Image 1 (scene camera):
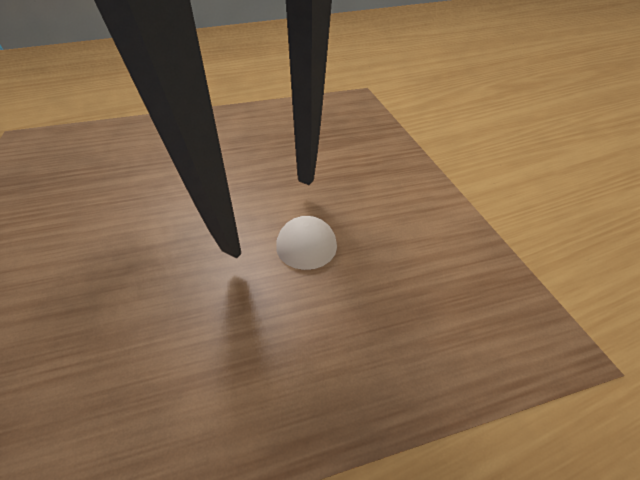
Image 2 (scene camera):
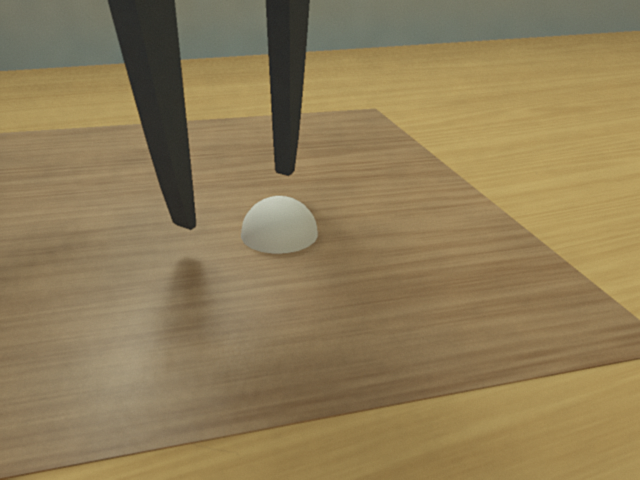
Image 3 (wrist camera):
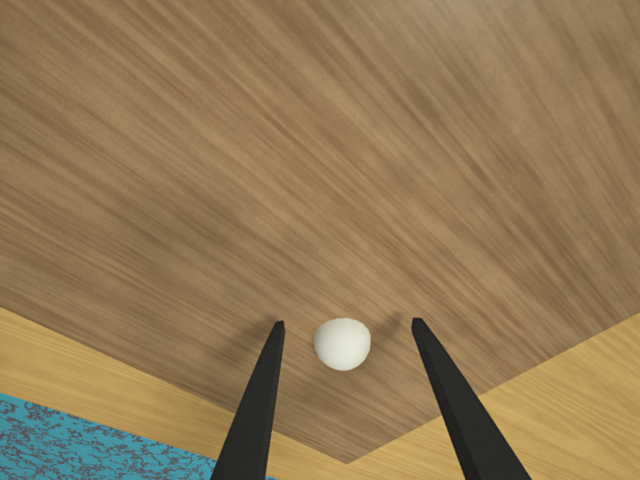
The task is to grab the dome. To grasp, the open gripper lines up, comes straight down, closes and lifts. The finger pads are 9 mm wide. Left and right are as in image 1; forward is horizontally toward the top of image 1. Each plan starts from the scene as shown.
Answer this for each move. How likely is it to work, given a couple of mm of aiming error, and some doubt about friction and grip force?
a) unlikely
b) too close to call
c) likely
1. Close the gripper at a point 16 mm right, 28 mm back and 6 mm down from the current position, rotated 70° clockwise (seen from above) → a
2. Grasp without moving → a
